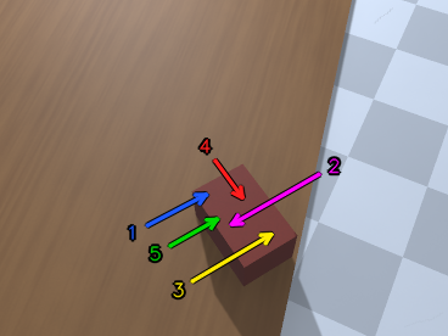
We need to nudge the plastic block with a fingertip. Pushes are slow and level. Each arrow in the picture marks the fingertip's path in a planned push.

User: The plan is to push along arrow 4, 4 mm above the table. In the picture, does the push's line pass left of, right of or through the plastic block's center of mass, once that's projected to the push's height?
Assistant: Right of it

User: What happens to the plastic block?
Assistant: It slides, and turns clockwise by about 10° (seen from above).
